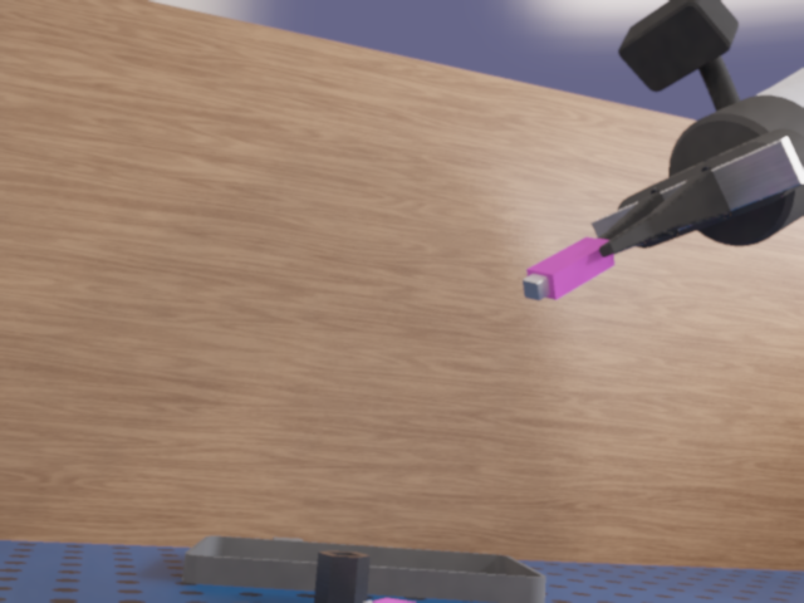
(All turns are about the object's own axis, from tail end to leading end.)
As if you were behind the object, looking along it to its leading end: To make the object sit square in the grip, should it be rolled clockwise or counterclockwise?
Clockwise
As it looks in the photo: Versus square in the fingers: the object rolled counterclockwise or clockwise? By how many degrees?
26 degrees clockwise
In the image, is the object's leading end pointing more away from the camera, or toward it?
Toward
